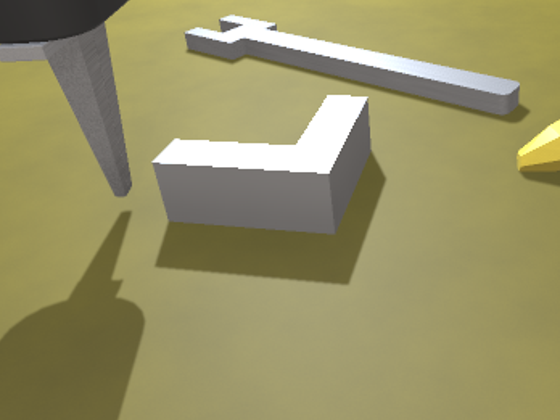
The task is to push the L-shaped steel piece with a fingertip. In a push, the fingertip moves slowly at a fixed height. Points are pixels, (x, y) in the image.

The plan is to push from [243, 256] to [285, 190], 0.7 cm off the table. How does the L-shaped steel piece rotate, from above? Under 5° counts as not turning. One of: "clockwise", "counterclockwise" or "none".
none
